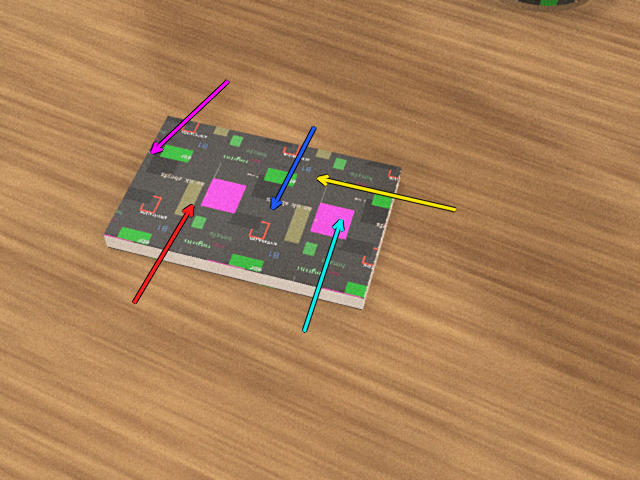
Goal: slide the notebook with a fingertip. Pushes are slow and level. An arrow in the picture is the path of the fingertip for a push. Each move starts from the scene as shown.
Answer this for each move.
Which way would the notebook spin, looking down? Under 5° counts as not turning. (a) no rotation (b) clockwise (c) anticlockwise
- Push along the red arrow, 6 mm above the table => b
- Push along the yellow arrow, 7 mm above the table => c
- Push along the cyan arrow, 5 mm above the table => c
